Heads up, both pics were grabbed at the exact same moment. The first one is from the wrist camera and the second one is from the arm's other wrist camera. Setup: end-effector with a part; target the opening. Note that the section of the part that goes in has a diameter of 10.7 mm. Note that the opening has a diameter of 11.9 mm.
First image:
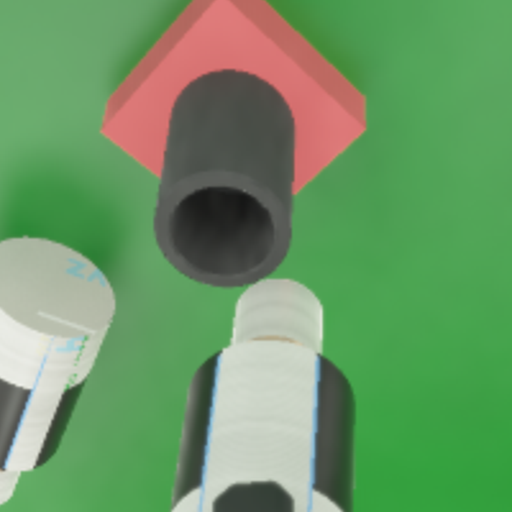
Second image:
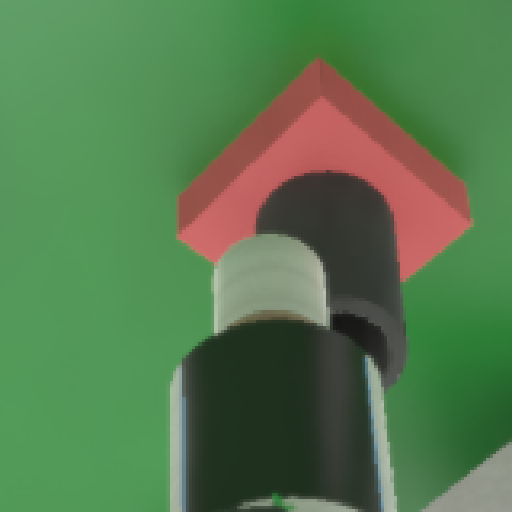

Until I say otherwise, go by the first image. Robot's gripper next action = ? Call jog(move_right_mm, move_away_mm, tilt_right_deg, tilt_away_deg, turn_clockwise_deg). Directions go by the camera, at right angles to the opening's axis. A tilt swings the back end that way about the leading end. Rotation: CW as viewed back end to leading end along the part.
jog(-7.3, -10.3, 1, 1, 0)
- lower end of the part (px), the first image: [279, 312]
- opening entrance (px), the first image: [222, 234]
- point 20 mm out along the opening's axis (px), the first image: [210, 355]
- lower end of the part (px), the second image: [268, 276]
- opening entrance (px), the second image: [332, 358]
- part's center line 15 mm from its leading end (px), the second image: [275, 388]
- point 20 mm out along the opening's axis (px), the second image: [341, 504]
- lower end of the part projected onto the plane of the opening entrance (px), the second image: [268, 274]
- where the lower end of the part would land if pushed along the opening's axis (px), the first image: [279, 311]
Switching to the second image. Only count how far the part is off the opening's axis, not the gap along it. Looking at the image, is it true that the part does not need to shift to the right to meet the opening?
No
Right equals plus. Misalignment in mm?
-6 mm
